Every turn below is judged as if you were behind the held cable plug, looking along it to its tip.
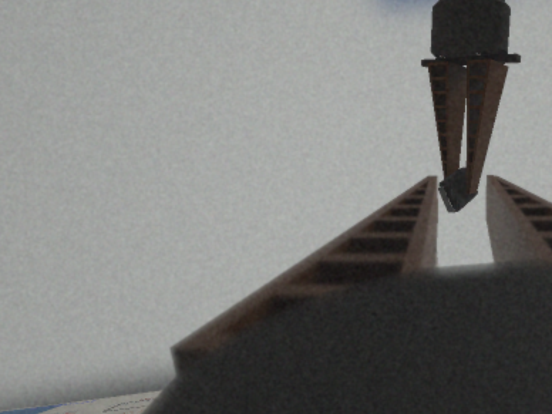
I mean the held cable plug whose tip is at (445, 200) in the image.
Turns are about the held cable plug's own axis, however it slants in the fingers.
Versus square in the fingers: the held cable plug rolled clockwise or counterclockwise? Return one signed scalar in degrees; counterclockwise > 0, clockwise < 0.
-20
